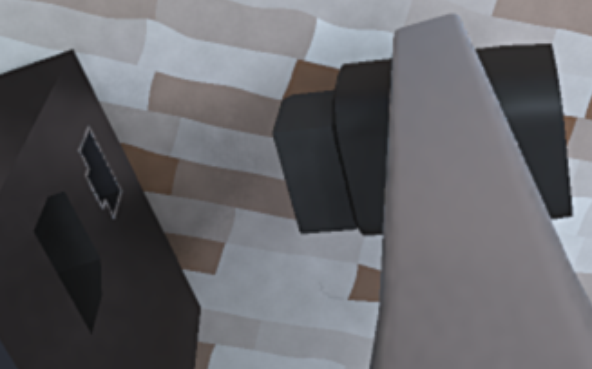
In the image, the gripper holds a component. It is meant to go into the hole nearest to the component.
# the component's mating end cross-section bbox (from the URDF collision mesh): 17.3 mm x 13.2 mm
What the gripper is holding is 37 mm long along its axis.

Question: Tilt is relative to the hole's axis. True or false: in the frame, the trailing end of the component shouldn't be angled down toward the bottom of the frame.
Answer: True

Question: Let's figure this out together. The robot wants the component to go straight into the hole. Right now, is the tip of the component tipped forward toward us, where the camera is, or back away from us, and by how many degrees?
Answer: Back away from us, 6 degrees.

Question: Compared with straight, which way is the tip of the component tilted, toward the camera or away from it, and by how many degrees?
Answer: Away from the camera, 6°

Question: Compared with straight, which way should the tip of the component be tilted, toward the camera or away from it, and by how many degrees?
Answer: Toward the camera, 6°

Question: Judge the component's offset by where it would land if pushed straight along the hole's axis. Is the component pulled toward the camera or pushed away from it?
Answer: pushed

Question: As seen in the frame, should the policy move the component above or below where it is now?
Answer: Below

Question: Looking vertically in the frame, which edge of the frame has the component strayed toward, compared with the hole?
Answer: The top edge

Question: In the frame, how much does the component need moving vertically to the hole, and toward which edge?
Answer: 3.3 mm, toward the bottom edge
